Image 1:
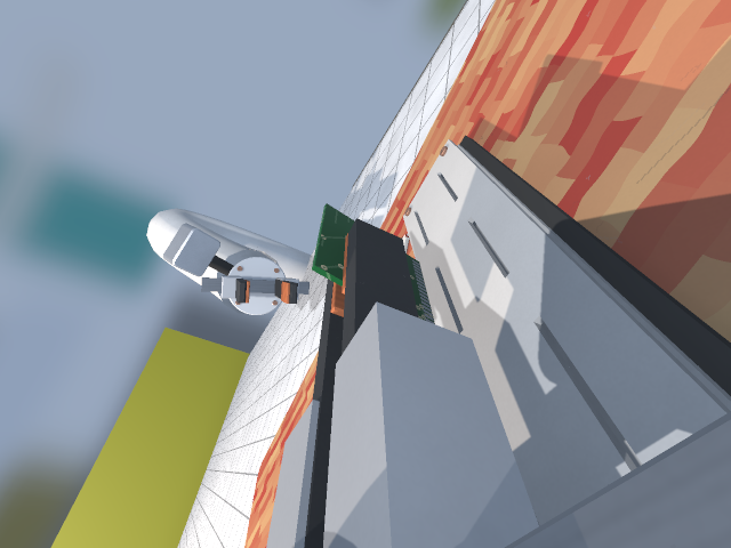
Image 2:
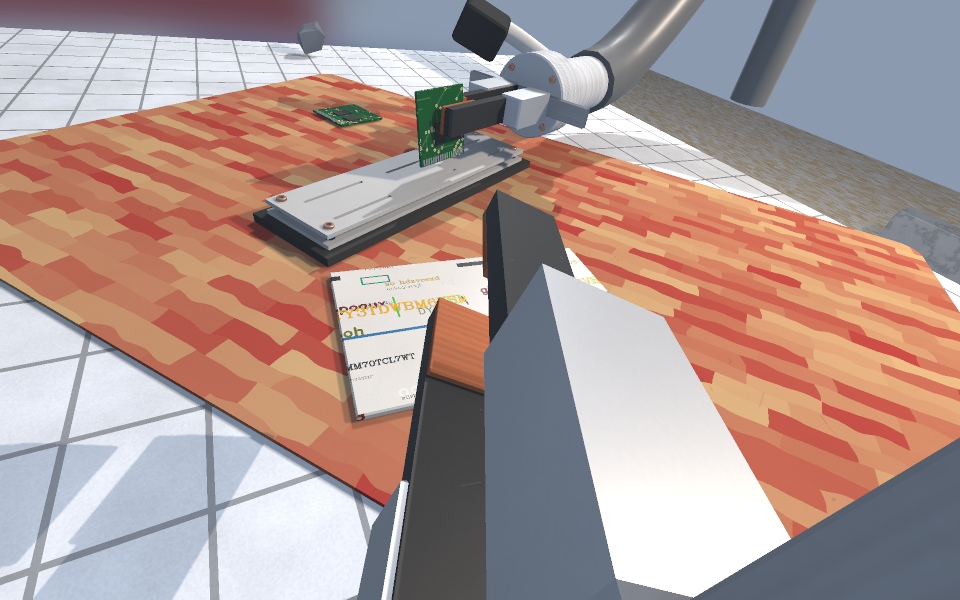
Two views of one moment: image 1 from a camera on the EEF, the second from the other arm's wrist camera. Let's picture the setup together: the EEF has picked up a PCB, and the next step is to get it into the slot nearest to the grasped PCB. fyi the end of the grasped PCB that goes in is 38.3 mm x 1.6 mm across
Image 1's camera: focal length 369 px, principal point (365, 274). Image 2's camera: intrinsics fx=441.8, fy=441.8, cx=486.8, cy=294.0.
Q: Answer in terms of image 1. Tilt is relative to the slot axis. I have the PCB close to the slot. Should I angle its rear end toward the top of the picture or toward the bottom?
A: Bottom

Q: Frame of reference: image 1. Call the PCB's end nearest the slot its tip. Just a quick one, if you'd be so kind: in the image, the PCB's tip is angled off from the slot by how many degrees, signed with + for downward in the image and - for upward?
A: +8°

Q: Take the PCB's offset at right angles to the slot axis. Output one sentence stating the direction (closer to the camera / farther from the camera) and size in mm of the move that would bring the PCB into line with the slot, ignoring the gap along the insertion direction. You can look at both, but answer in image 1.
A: Move it 4.9 mm farther from the camera.

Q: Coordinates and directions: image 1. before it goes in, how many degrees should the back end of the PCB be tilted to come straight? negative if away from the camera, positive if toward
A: -4°

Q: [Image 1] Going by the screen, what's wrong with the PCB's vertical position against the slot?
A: It's low

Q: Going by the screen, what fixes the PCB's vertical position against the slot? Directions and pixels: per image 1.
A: Bring it higher

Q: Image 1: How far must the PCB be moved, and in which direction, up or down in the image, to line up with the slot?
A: 2.8 mm up

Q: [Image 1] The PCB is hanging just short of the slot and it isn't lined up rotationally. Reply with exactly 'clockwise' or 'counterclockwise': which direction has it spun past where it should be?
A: clockwise

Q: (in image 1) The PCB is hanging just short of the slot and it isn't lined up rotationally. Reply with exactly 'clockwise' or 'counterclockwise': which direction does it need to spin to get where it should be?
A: counterclockwise
